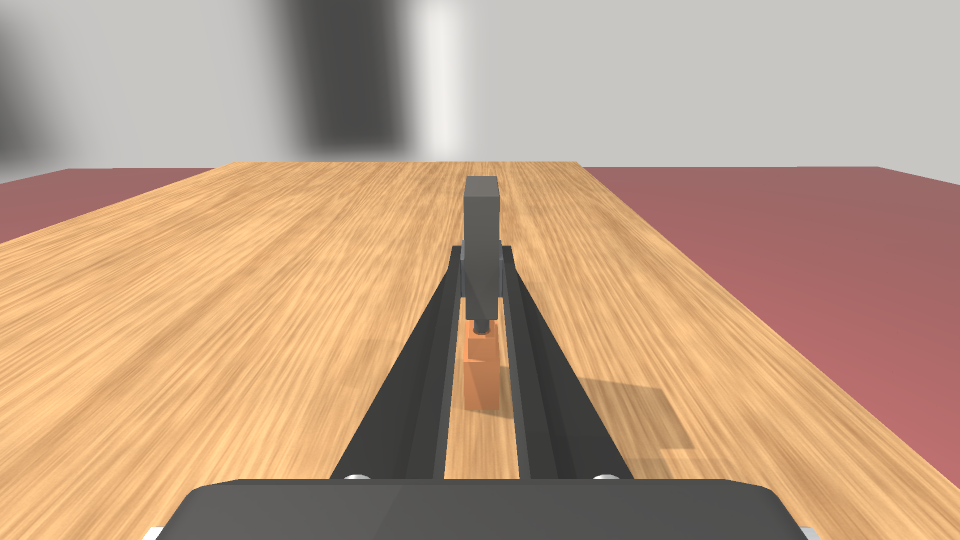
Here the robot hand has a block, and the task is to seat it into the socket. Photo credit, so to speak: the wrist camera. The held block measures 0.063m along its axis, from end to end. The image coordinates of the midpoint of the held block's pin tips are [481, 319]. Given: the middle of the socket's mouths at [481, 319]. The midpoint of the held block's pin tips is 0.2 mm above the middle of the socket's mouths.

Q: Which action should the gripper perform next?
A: It's lined up and straight, so guide it straight in.

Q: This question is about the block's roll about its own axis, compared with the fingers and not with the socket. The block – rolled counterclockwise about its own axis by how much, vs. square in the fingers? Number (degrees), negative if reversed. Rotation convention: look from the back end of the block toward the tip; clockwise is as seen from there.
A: 0
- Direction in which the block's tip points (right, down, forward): [0.00, 0.91, 0.41]
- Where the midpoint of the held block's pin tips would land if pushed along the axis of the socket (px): [481, 319]
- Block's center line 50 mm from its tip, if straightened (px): [481, 216]
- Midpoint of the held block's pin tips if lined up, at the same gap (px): [481, 319]
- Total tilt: 0°
